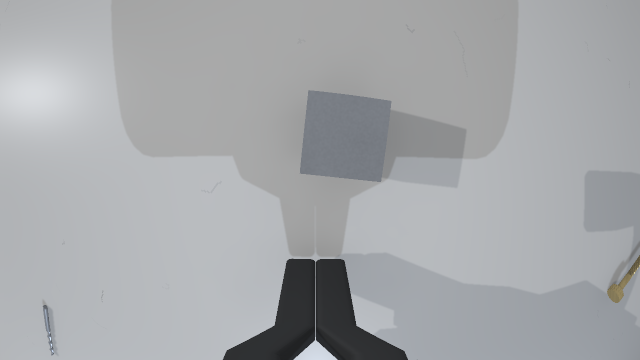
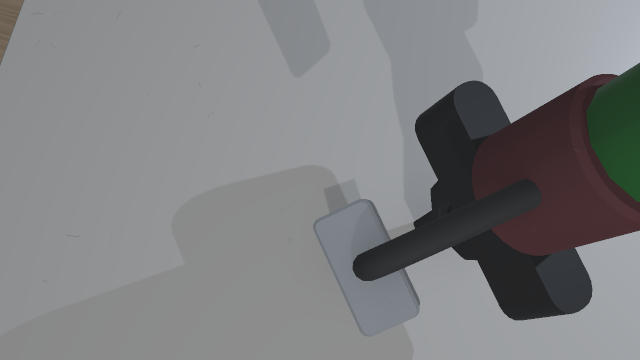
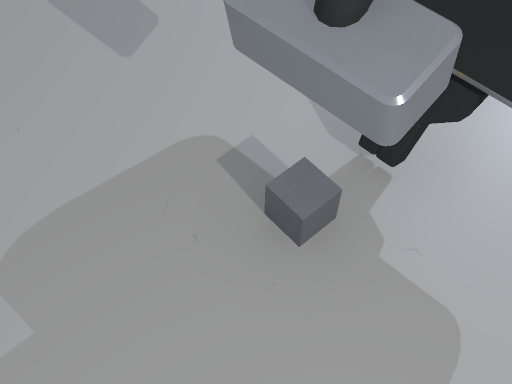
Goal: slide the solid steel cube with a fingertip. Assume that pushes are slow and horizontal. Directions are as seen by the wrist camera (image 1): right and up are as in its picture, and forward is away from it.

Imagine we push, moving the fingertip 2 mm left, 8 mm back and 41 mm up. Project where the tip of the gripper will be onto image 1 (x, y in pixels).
(308, 151)

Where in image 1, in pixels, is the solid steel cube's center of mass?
(342, 135)

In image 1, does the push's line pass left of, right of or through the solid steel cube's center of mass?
Left of it

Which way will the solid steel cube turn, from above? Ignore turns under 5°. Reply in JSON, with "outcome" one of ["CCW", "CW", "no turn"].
{"outcome": "CW"}

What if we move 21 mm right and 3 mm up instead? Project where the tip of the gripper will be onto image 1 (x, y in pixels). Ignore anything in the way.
(376, 262)

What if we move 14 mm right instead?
(356, 271)

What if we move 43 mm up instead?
(315, 146)
